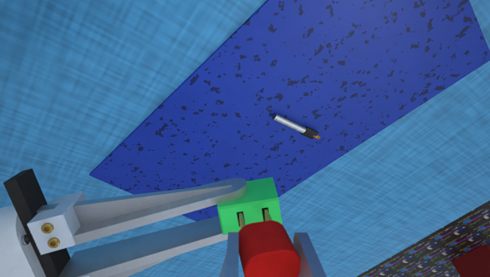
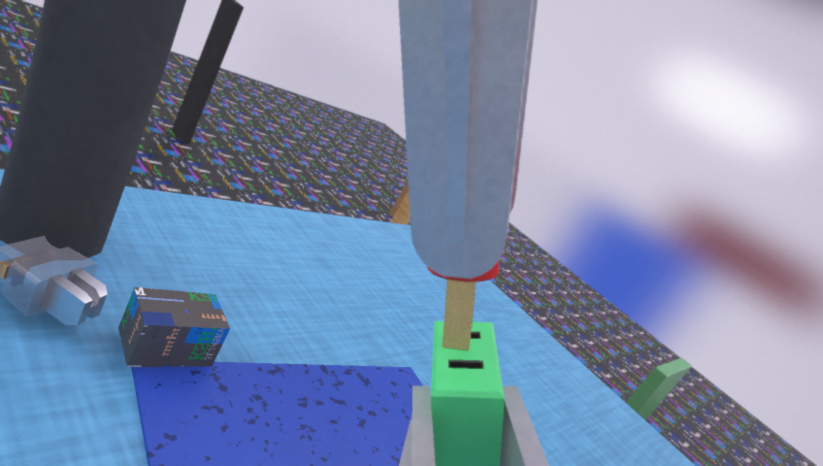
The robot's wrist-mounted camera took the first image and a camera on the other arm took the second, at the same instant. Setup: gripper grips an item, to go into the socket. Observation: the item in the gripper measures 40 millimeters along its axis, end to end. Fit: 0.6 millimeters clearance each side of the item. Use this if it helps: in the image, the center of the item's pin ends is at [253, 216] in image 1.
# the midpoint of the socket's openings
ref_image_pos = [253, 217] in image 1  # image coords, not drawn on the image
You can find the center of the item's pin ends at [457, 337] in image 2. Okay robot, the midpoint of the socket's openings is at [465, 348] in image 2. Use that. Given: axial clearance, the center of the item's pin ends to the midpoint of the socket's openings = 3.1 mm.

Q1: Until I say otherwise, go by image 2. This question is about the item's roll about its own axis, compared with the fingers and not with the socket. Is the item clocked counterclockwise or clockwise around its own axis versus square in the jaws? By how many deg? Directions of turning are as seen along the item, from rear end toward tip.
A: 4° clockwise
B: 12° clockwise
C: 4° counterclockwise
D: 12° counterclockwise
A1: C

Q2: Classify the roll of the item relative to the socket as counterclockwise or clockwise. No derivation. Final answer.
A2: Clockwise

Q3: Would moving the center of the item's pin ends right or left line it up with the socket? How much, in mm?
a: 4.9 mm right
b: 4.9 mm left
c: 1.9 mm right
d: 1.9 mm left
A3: c

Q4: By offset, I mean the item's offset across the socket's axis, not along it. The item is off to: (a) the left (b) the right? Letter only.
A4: a

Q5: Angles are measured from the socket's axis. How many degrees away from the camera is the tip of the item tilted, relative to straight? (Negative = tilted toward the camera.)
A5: -8°

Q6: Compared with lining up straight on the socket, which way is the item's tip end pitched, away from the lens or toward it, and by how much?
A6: Toward the lens, 8°
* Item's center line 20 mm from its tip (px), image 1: [262, 240]
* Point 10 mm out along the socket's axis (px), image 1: [254, 227]
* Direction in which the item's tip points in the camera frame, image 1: [-0.16, -0.28, 0.95]
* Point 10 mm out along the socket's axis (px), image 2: [466, 313]
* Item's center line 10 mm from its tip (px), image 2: [460, 298]
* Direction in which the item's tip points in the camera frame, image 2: [-0.05, 0.97, 0.24]
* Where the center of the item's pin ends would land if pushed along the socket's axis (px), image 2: [457, 348]
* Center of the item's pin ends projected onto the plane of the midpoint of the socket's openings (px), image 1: [253, 213]

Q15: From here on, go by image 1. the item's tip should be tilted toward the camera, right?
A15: no

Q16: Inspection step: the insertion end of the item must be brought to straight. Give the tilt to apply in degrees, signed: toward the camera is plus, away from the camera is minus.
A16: -2°

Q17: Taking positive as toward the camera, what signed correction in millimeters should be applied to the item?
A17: -1.9 mm

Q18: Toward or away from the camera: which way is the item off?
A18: Toward the camera
